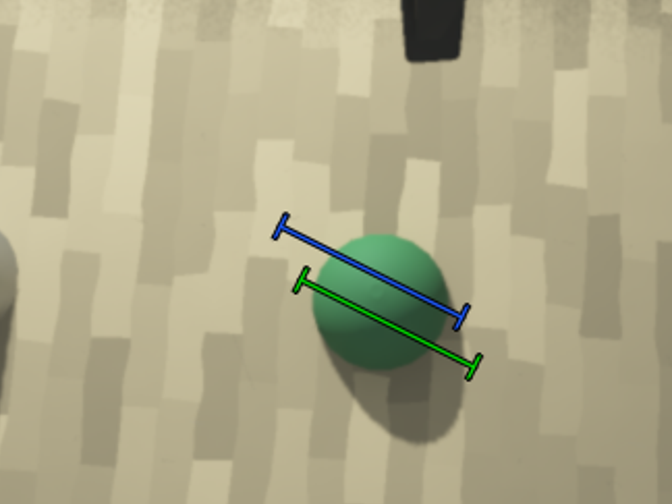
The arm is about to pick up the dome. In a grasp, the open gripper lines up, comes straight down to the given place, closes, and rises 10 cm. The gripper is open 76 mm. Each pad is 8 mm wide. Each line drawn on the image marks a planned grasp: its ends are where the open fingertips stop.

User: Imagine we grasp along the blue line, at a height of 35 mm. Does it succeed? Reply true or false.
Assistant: false
